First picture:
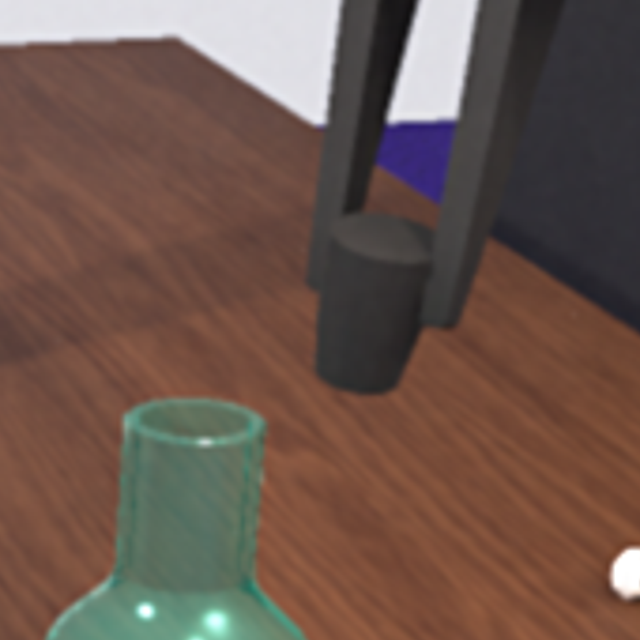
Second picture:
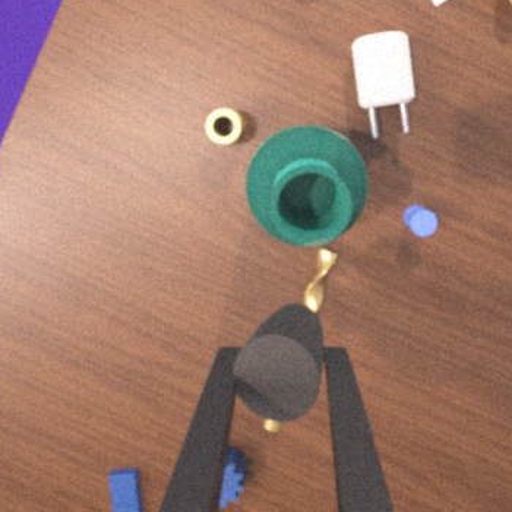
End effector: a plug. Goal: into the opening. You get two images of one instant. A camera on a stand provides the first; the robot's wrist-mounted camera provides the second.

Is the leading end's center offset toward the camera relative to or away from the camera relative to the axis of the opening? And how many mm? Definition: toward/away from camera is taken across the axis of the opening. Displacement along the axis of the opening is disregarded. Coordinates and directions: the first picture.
27 mm away
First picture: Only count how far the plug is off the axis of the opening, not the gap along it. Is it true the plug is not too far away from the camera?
No
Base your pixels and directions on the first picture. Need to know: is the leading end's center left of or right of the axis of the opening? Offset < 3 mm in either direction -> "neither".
right
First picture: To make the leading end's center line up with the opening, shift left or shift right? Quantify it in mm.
32 mm left
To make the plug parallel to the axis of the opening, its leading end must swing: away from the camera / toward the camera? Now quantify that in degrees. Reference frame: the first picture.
8 degrees toward
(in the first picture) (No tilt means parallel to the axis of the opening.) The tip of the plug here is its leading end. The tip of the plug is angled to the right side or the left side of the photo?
It is angled to the left side.
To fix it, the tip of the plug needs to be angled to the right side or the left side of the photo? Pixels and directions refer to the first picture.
It needs to be angled to the right side.
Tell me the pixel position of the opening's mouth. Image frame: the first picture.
[194, 419]
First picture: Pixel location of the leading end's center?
[356, 375]
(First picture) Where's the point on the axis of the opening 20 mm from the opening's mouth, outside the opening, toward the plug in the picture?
[201, 325]
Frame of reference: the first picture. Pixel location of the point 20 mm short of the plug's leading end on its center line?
[377, 289]
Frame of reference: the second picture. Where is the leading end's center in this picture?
[296, 328]
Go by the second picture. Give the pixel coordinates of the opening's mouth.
[310, 206]
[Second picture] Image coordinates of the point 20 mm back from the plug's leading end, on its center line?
[284, 357]
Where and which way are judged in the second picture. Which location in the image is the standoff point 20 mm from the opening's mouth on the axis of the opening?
[313, 217]
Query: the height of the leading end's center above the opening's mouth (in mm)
3
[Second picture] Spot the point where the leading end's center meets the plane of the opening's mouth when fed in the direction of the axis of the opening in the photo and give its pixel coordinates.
[296, 324]
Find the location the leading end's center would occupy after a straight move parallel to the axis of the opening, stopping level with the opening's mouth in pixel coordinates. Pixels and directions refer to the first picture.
[355, 388]
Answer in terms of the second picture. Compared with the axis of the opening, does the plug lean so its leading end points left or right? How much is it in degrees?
10 degrees right
